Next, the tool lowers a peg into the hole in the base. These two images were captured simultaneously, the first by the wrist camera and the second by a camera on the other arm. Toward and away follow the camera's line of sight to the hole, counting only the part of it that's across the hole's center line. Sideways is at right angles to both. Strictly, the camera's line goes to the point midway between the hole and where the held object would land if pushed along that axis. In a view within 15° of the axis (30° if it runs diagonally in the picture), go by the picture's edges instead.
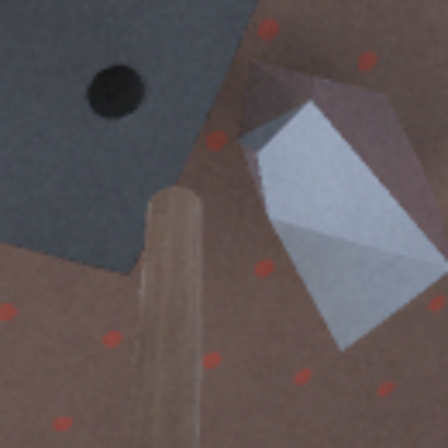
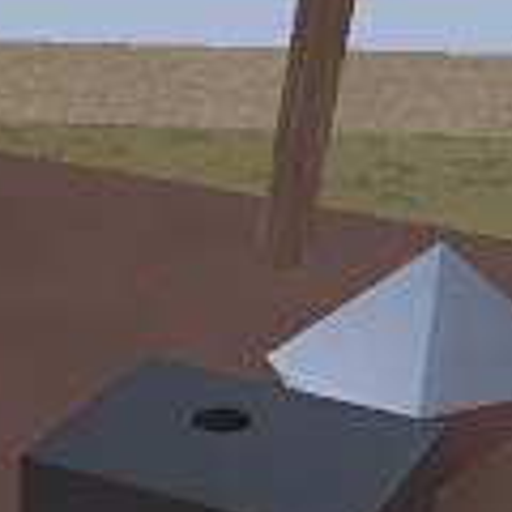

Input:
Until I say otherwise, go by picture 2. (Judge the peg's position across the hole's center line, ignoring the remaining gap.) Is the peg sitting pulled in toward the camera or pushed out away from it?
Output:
Pushed out away from the camera, 2.1 mm.

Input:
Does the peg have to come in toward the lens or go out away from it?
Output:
in

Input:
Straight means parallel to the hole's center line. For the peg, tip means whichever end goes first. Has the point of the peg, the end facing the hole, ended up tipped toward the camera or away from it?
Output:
Away from it

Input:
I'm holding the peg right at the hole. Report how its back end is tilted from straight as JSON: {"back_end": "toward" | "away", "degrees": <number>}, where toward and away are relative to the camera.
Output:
{"back_end": "toward", "degrees": 16}
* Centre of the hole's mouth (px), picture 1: x=117, y=93
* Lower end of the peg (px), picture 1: x=174, y=209
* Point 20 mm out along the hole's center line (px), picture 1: x=153, y=151
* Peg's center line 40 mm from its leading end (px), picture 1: x=161, y=432
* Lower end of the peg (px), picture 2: x=281, y=253
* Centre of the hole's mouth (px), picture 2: x=220, y=417
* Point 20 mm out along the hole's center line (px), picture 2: x=229, y=281
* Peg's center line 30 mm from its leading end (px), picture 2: x=317, y=47
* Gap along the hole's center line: 23.5 mm
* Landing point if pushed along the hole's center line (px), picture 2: x=268, y=414
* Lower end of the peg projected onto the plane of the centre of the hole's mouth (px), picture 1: x=130, y=135

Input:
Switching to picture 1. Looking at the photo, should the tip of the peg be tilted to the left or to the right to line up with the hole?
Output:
To the left.

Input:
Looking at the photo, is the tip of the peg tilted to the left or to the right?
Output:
To the right.
